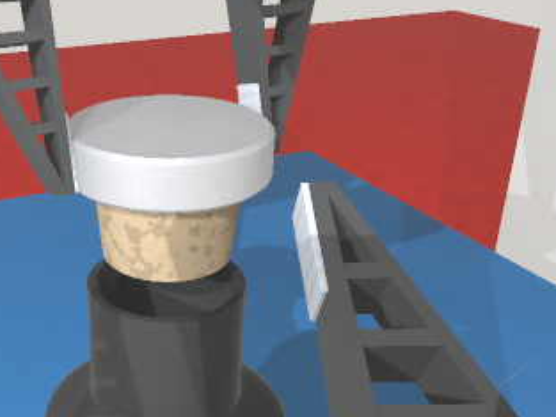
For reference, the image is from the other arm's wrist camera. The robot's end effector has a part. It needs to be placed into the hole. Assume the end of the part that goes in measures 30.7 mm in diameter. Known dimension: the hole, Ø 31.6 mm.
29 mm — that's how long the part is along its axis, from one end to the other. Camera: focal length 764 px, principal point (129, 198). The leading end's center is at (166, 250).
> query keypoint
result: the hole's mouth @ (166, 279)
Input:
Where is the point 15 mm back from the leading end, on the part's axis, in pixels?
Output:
(167, 186)
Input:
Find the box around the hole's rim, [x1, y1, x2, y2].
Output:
[95, 247, 237, 317]
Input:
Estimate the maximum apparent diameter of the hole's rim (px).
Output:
142
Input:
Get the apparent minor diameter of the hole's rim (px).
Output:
71
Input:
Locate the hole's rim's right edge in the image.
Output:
(237, 280)
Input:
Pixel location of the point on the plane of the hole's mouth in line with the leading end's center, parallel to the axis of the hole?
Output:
(166, 279)
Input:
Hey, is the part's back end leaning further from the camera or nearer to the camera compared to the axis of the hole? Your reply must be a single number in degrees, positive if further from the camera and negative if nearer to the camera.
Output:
0.0
